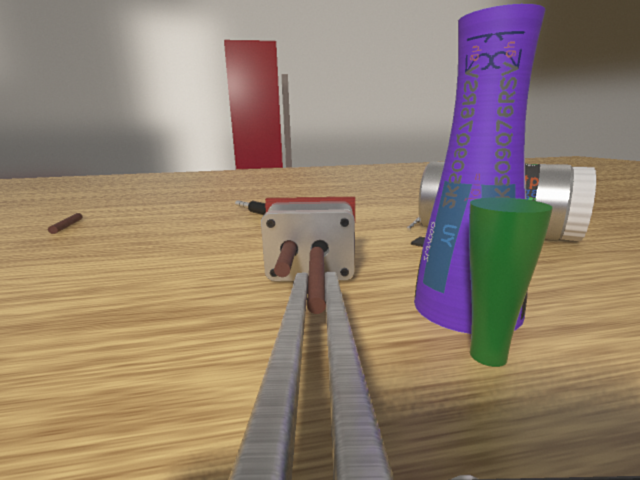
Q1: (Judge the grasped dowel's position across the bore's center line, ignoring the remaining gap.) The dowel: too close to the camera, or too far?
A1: Too far

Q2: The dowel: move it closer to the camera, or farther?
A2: Closer

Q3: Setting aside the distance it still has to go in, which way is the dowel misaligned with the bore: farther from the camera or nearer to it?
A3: Farther

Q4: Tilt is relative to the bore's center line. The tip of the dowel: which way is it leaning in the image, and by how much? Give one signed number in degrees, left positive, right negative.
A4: 2°

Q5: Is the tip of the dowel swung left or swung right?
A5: It's swung left.

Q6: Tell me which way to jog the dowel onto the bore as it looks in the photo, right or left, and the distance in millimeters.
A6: Right, 1.5 millimeters

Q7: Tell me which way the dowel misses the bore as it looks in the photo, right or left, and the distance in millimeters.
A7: Left, 1.5 millimeters

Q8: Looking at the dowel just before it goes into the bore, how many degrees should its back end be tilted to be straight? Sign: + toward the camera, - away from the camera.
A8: +4°

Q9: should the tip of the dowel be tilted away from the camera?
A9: yes
